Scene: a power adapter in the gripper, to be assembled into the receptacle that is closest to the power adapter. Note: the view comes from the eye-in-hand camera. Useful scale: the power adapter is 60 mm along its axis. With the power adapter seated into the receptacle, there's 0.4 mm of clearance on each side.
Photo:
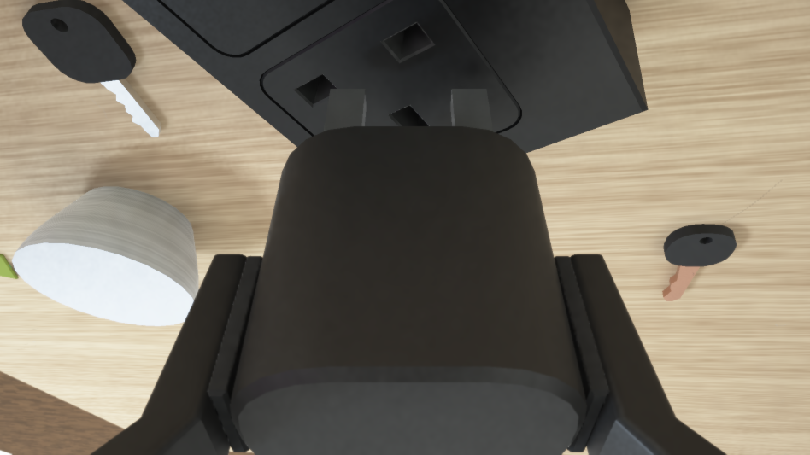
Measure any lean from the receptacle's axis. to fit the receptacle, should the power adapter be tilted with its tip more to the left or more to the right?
right
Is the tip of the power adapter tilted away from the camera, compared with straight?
Yes
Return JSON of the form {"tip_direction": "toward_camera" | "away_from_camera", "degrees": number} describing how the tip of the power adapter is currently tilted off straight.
{"tip_direction": "away_from_camera", "degrees": 9}
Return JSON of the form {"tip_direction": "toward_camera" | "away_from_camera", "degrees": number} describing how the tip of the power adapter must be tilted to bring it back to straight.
{"tip_direction": "toward_camera", "degrees": 9}
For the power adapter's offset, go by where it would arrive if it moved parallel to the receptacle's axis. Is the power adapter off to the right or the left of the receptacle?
It's off to the right.
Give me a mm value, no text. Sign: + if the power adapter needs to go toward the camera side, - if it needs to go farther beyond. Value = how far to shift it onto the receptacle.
3.3
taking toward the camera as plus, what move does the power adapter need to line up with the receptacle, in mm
+3.3 mm
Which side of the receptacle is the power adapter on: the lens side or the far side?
the far side
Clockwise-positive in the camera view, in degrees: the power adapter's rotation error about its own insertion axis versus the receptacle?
35°
